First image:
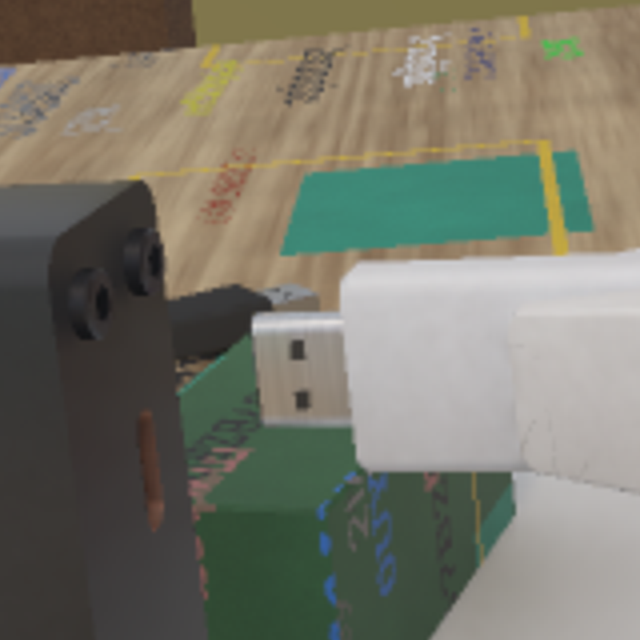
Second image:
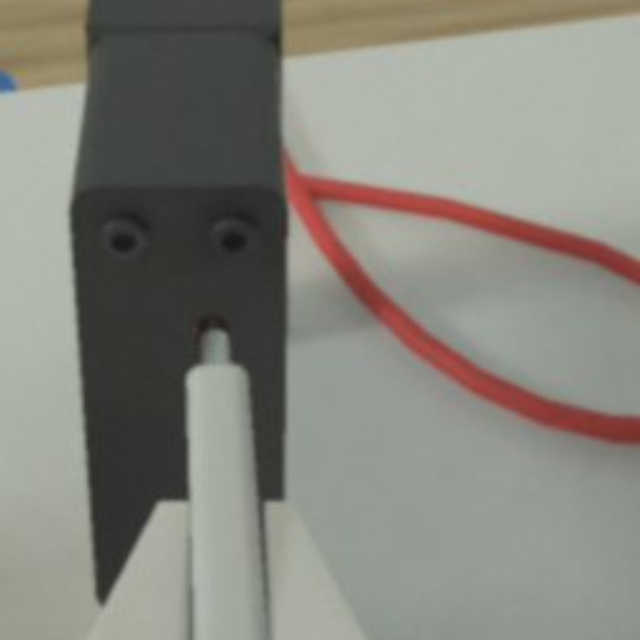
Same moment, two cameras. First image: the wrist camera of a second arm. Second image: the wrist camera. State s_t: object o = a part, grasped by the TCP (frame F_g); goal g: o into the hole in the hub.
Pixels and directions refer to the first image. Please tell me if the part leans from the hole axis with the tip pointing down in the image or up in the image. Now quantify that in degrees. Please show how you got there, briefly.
Tip at [258, 370]
10 mm back along its center line: [397, 367]
If it were straight, that would be at [396, 369]
The difference has a component of 2.5 px up in the image
At about 14.53 px/mm, that's 2.5 / 14.53 = 0.2 mm
Its back end leans asin(0.2 / 10) = 1° that way, so its tip points down in the image
=> Down, 1°

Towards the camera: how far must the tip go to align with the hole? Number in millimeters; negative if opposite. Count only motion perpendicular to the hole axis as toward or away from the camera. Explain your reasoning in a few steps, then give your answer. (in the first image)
The first image: tip at [258, 370], hole at [150, 469]
The second image: tip at [214, 362], hole at [213, 350]
Let g be the gap along the axis, d the offset away from the first image's camera, and s the offset downward in the first image
s ≈ -7.1 mm
In the first image it looks 7.6 mm out along the axis: 0.93 g + 0.36 d + 0.01 s = 7.6
In the second image it looks 0.1 mm across the axis (right is positive): 0.95 d - 0.32 s = 0.1
Solving: g = 9.1 mm, d = -2.3 mm
=> -2.3

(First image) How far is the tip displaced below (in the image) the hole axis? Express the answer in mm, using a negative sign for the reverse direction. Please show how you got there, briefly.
Tip at [258, 370], hole at [150, 469]
Gap along the axis ≈ 9.0 mm
Pushed straight in, it lands at [139, 371]
Its miss has a component of 98.3 px up in the image
Scale that way ≈ 13.9 px/mm
Offset = 98.3 / 13.9 = 7.1 mm
=> -7.1
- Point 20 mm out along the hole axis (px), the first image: [419, 472]
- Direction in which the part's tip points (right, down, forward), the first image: [-0.94, 0.05, 0.33]
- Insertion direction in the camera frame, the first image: [-0.93, 0.03, 0.36]
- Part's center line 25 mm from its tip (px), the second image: [227, 609]
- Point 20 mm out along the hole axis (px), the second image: [213, 521]
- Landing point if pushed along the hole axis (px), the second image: [214, 292]
